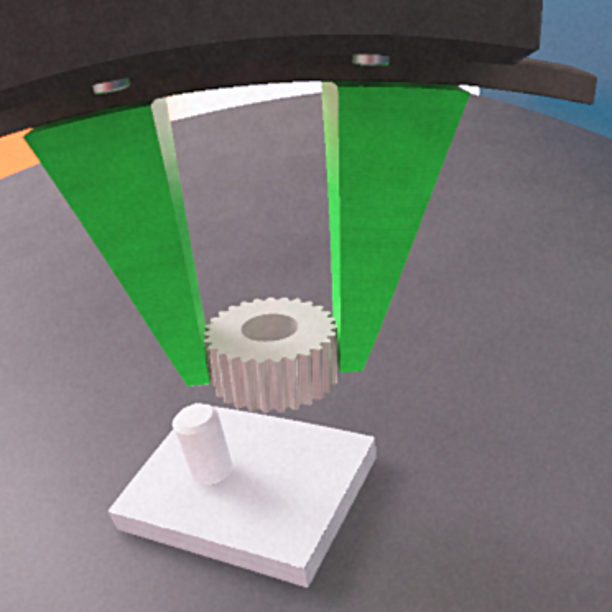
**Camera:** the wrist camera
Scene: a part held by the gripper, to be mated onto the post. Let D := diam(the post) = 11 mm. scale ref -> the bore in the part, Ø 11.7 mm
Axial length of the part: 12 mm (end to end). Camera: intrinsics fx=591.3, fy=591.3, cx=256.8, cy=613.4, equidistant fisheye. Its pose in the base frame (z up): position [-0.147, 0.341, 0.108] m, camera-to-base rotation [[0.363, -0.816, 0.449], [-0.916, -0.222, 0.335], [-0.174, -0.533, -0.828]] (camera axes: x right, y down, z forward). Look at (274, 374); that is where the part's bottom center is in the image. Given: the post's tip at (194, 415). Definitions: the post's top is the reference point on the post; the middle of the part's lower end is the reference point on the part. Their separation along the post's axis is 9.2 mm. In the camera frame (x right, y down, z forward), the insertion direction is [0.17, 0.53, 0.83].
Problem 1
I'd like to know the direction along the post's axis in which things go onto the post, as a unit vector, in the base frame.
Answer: [0.00, 0.00, -1.00]

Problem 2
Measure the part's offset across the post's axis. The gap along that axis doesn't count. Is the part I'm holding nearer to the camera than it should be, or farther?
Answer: It's nearer than it should be.

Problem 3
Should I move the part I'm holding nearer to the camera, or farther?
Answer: I should move it farther.

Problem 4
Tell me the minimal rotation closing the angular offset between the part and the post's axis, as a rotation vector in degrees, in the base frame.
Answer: [-4, -1, 0]

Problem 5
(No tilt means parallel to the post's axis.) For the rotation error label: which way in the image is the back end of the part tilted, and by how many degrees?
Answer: Right, 4°

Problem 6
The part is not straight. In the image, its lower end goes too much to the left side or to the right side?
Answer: left

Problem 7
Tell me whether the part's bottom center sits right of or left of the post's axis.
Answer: Right

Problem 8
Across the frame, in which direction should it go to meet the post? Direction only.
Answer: left

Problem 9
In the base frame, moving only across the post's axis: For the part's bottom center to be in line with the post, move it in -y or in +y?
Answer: +y

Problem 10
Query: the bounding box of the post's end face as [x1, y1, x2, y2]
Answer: [176, 404, 211, 426]

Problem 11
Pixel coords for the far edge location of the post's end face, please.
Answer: (192, 405)

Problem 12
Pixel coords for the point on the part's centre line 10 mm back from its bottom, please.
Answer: (270, 335)

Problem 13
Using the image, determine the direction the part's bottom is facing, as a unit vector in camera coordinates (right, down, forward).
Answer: [0.09, 0.53, 0.84]

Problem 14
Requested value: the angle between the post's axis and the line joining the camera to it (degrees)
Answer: 54°

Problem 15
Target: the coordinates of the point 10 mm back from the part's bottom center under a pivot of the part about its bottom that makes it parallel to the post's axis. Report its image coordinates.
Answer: (266, 336)

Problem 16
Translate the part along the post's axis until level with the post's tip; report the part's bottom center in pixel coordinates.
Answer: (280, 407)

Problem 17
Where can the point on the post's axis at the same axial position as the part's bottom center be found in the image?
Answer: (184, 383)
